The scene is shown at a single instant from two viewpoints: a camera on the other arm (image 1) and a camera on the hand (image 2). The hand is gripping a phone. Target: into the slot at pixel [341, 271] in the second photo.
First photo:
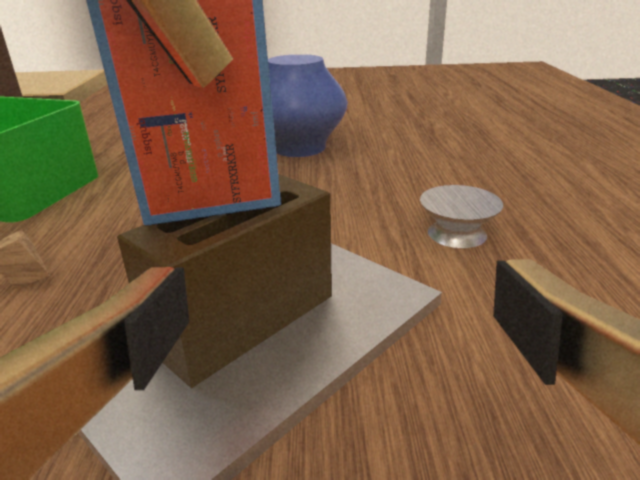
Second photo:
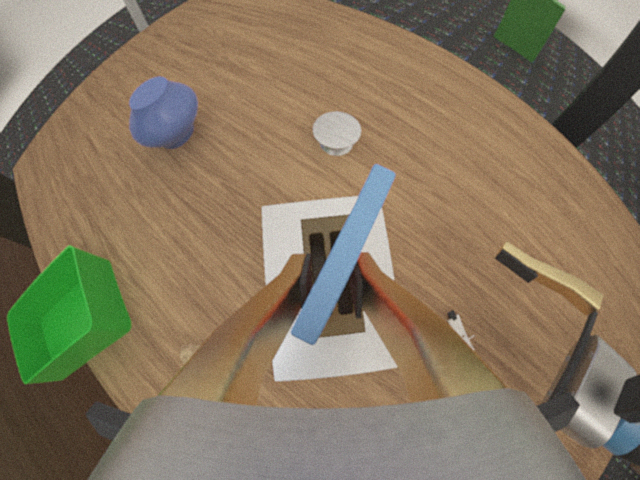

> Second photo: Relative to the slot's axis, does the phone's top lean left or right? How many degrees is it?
right, 1°

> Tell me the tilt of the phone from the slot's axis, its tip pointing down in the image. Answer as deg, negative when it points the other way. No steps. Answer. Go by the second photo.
-2

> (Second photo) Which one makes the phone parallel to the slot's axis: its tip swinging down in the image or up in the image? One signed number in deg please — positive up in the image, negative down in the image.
-2

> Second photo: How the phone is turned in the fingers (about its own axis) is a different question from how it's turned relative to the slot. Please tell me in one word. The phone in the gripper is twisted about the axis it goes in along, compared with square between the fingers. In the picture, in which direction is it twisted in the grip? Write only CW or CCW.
CW

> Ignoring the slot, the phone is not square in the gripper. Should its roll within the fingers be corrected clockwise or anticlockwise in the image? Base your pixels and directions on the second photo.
Anticlockwise

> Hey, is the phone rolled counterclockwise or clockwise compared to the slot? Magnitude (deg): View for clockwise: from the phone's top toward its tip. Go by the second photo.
clockwise, 33°

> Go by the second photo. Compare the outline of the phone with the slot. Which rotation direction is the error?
Clockwise

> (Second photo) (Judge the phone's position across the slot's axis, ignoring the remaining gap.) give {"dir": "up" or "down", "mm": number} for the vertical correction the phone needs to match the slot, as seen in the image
{"dir": "up", "mm": 10.2}

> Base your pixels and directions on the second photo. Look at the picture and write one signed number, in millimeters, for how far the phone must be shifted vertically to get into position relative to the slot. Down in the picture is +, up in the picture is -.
-10.2 mm
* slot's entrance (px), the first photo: (242, 215)
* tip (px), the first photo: (213, 211)
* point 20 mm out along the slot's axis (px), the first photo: (237, 175)
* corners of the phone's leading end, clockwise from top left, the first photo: (145, 218), (277, 198), (280, 205), (144, 225)
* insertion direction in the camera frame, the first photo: [0.03, 0.87, 0.49]
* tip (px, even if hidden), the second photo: (330, 284)
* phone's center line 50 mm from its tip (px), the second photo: (334, 276)
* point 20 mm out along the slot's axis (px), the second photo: (342, 266)
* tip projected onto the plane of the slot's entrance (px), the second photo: (330, 284)
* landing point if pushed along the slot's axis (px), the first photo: (214, 215)

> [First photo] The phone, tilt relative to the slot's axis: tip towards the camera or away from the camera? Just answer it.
away

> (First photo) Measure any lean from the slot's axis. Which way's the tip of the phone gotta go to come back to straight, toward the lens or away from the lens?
Toward
